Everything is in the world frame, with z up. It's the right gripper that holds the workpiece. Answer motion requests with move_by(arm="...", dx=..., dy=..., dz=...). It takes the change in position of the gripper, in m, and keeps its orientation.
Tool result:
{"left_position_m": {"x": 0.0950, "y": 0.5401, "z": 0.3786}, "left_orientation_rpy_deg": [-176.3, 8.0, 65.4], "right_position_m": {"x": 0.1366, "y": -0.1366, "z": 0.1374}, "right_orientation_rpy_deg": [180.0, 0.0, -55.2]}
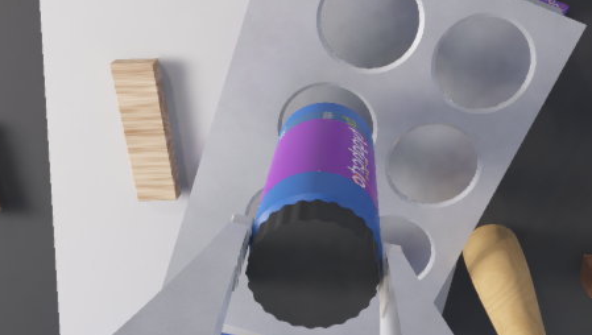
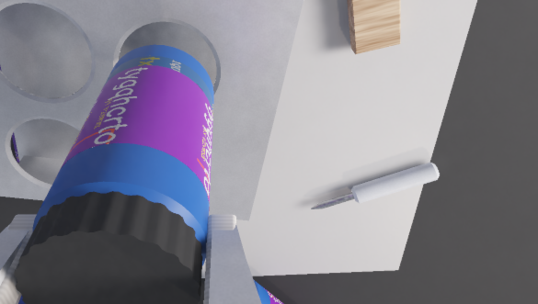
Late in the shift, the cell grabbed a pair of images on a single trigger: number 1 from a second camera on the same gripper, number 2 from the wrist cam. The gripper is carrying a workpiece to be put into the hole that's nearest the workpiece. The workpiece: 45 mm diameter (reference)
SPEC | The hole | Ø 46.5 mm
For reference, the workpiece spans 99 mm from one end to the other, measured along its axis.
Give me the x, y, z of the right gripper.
{"x": 0.1366, "y": -0.1366, "z": 0.1374}
